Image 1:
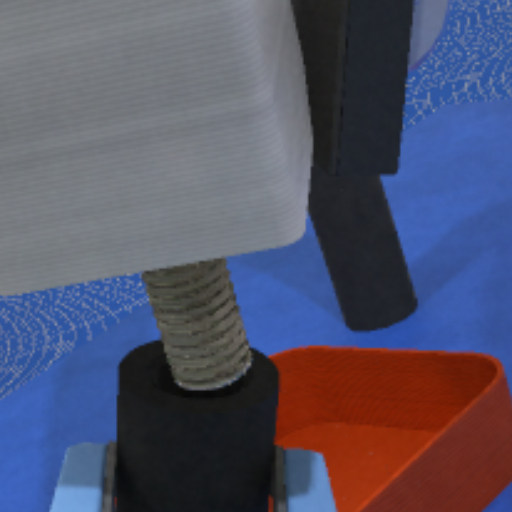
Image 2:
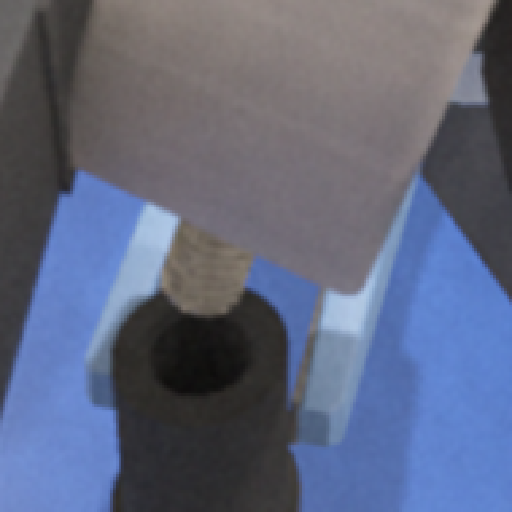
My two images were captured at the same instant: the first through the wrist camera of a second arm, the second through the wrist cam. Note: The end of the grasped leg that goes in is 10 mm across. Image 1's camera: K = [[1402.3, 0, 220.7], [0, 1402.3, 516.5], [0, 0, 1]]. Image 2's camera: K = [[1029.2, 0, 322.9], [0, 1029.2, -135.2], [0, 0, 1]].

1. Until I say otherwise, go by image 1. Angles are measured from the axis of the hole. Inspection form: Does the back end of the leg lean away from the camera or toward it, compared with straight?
The back end leans 4° toward the camera.
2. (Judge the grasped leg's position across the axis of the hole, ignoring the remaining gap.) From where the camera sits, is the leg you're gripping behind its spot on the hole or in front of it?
In front
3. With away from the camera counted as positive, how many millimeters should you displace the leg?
5.7 mm
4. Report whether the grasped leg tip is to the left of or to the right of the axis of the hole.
right
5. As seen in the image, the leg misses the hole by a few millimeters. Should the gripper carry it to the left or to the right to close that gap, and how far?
To the left, 1.7 mm
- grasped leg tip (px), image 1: (213, 369)
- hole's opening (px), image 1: (199, 372)
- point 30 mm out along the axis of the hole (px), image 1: (210, 136)
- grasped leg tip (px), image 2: (200, 282)
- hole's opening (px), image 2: (200, 347)
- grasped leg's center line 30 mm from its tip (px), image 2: (275, 78)
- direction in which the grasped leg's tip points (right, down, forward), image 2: [-0.31, 0.87, 0.37]
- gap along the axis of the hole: 3.7 mm
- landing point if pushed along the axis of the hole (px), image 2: (201, 306)
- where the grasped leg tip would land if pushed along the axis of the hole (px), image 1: (211, 395)
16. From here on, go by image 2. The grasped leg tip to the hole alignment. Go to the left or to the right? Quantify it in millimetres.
left, 0.3 mm
